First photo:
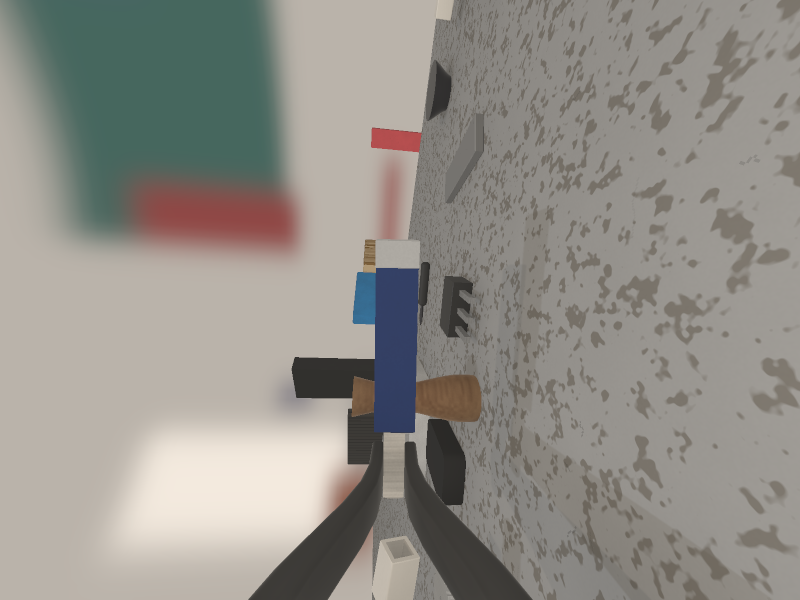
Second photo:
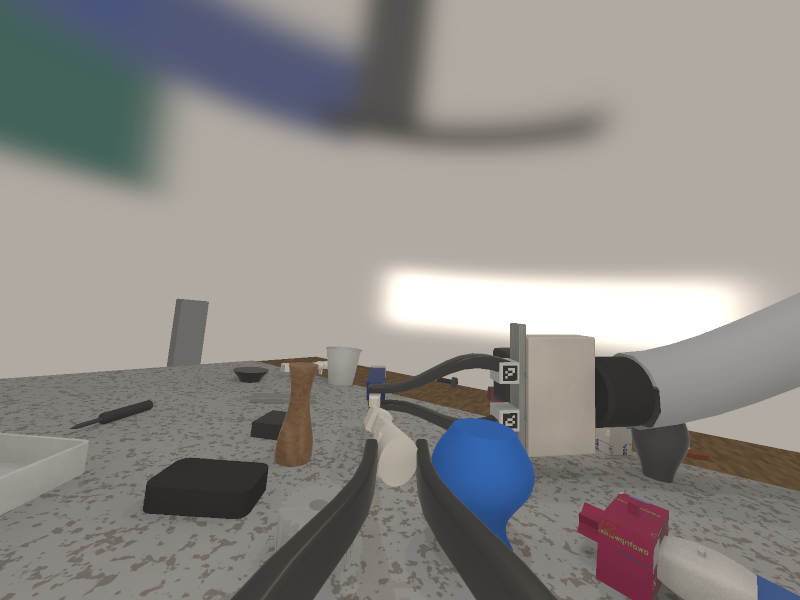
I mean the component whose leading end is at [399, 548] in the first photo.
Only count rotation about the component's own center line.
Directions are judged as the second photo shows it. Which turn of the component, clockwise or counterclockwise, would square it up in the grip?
counterclockwise
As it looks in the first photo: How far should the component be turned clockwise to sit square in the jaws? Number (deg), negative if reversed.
+23.9
